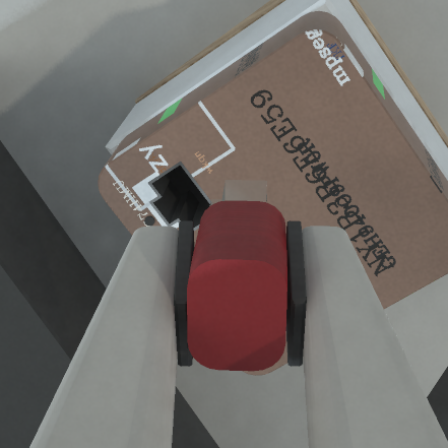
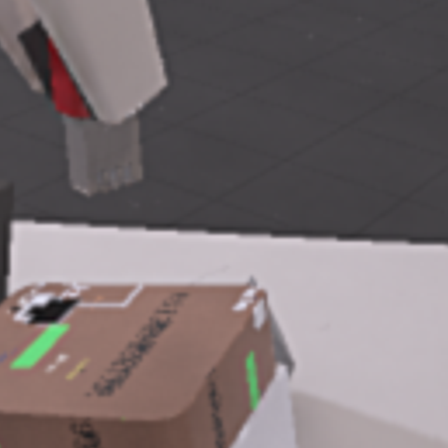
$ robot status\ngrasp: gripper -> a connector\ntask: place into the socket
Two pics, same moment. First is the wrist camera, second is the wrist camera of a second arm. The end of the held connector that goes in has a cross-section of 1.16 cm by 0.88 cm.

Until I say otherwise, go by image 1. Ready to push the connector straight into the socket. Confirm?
No. Swing the connector's tail end 3° left and 4° away from the camera, pivoting on its tip. Roll it 36° counterclockwise, as seen from its tail end. Move the connector 11 mm left and 13 mm away from the camera. Then push it straight in.
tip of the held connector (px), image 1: (245, 214)
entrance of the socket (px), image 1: (184, 198)
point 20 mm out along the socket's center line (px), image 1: (166, 241)
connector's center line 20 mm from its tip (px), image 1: (241, 262)
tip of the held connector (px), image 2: (106, 183)
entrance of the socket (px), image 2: (53, 311)
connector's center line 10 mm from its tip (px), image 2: (102, 132)
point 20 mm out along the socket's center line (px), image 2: (35, 218)
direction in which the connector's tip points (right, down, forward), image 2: [0.10, 0.96, 0.27]
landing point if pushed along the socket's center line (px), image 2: (129, 315)
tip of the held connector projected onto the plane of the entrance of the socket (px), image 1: (259, 157)

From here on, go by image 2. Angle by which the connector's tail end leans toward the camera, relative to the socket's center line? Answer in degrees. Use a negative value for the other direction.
+2
